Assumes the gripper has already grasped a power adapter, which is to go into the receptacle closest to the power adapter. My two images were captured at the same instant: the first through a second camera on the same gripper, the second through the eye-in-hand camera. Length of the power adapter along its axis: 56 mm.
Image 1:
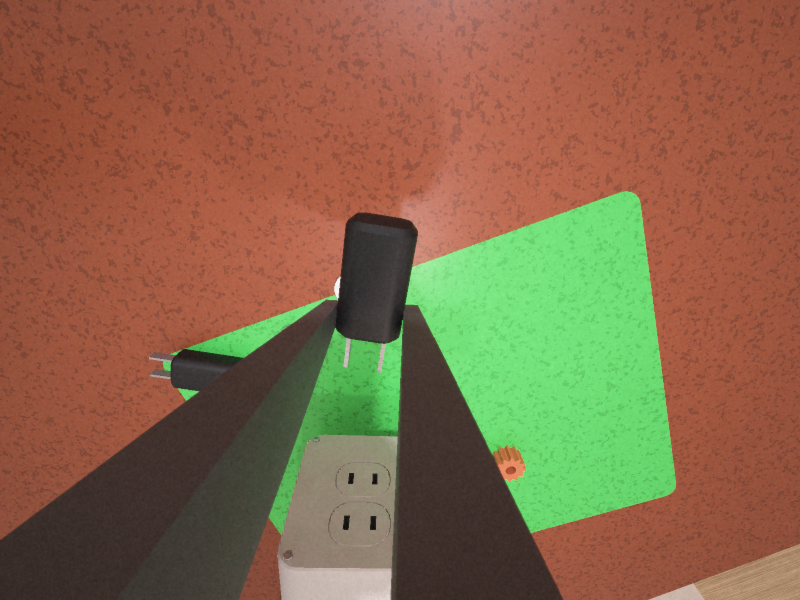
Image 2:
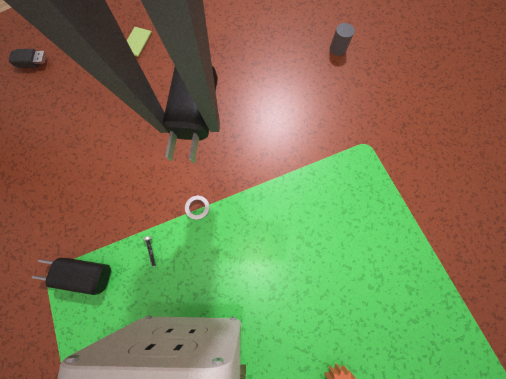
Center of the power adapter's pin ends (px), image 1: (363, 365)
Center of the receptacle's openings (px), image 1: (359, 522)
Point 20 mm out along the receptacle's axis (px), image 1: (360, 491)
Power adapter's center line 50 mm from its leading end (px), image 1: (380, 239)
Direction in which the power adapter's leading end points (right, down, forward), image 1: [-0.16, 0.90, 0.41]
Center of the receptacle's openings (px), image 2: (164, 347)
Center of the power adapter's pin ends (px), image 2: (180, 160)
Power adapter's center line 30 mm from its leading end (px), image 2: (189, 109)
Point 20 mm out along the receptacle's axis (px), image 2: (168, 299)
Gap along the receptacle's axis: 89 mm
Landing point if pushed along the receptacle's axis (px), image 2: (161, 350)
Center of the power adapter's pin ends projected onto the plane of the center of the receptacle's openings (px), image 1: (359, 529)

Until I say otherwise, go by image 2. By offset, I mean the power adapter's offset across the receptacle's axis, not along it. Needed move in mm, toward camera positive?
-4 mm

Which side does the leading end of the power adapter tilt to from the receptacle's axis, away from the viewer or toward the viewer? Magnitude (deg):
Away, 4°

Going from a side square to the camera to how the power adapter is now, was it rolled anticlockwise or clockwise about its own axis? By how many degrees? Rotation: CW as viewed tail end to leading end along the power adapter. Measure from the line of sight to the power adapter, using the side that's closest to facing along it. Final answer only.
Clockwise, 23°

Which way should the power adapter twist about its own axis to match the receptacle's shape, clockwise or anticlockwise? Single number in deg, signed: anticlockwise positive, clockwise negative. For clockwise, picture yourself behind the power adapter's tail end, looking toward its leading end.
3

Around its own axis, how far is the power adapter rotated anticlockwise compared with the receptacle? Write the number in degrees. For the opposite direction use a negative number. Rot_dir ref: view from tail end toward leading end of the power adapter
-3

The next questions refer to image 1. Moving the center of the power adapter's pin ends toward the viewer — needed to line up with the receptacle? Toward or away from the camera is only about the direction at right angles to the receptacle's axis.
No

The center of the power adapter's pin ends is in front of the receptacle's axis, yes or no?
Yes
